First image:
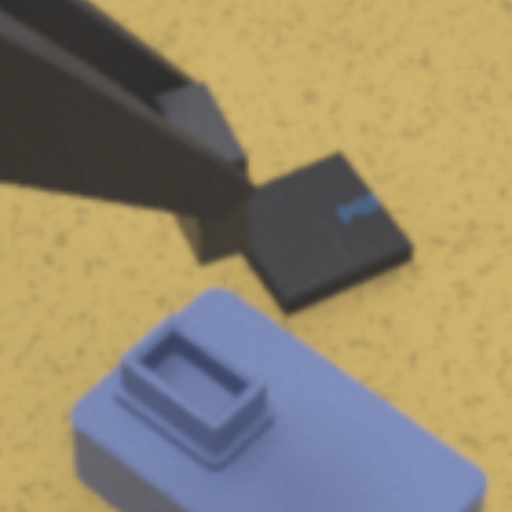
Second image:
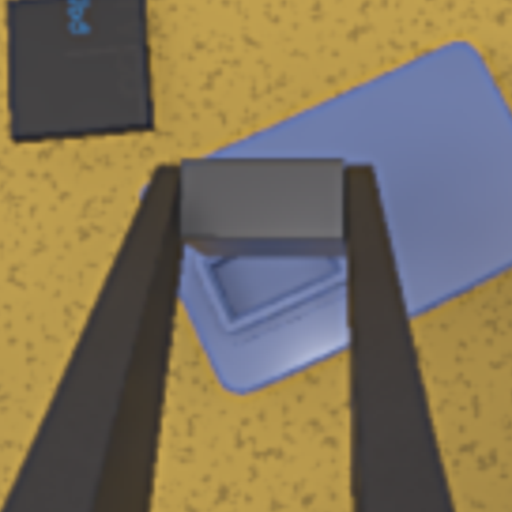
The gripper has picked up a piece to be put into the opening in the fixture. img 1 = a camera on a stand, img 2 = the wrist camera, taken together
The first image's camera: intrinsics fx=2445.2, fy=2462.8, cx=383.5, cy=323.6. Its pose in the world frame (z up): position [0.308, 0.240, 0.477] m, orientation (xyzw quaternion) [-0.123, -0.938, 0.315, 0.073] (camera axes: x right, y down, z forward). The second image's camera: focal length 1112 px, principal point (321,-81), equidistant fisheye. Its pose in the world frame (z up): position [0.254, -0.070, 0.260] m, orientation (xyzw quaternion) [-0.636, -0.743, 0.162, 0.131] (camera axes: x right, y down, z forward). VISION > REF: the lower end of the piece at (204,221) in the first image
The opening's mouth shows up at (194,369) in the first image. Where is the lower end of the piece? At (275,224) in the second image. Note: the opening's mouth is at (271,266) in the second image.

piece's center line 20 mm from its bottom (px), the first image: (201,158)
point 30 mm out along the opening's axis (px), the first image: (193,287)
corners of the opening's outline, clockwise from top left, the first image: (137,357), (173,325), (250,381), (214,413)
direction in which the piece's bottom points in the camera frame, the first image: [-0.03, 0.61, 0.79]
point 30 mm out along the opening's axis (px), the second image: (263,249)
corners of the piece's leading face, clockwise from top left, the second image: (206,190), (345,190), (345,258), (205,257)
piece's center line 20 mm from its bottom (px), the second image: (266,208)
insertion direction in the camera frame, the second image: [0.01, 0.41, 0.91]
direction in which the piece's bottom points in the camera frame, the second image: [0.02, 0.38, 0.92]
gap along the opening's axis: 56.1 mm
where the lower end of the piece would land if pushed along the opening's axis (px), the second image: (288,262)
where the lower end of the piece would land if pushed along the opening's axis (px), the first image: (204,379)
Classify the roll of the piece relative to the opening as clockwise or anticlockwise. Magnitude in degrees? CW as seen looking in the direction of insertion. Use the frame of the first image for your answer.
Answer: 26 degrees clockwise
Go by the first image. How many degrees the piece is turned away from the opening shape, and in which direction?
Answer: 26° clockwise
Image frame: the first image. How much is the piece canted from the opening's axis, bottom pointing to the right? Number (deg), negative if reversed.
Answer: 2
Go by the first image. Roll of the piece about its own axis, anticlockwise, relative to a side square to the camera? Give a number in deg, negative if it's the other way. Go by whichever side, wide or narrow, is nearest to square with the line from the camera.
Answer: 21
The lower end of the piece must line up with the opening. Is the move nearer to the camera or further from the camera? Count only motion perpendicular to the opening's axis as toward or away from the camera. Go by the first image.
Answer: further
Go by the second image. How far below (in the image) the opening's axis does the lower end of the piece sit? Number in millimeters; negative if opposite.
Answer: -1.0
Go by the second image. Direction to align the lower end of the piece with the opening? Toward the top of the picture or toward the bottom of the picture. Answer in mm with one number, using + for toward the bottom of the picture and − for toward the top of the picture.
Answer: 1.0
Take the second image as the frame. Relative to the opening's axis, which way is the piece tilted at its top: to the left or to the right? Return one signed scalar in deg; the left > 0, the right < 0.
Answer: 1
